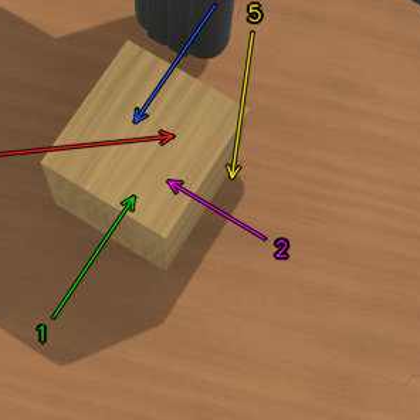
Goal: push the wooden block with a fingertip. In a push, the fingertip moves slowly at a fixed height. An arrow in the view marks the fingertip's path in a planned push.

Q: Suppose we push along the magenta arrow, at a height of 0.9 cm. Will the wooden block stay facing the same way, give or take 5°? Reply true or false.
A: true
